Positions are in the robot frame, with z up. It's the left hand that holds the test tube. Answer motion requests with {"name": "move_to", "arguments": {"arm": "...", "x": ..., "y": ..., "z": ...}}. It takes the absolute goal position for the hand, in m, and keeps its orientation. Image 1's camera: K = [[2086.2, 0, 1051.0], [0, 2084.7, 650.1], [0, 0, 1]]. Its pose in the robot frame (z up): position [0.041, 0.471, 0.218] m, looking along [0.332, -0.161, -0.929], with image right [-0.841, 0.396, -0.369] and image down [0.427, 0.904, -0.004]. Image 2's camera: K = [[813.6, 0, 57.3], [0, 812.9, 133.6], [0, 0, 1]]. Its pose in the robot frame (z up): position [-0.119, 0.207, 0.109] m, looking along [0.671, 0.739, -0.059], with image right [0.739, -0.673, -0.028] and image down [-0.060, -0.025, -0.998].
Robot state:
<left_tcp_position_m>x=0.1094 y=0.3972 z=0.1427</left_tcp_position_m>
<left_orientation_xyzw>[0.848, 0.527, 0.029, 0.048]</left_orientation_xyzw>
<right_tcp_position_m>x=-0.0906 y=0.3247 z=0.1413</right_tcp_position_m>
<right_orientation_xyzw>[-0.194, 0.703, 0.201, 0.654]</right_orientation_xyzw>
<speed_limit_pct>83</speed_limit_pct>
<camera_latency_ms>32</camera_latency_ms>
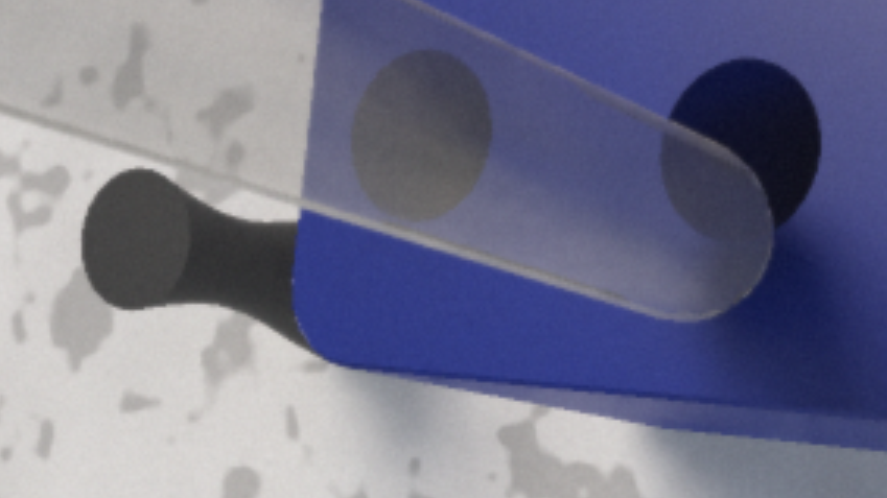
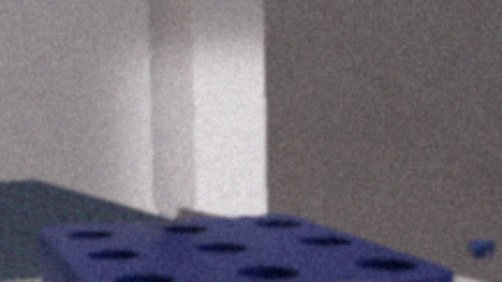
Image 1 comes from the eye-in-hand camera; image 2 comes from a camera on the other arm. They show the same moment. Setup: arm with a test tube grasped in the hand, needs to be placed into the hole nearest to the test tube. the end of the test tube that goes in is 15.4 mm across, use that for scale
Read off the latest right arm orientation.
[-0.194, 0.703, 0.201, 0.654]
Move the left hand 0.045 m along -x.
{"name": "move_to", "arguments": {"arm": "left", "x": 0.0644, "y": 0.3972, "z": 0.1427}}
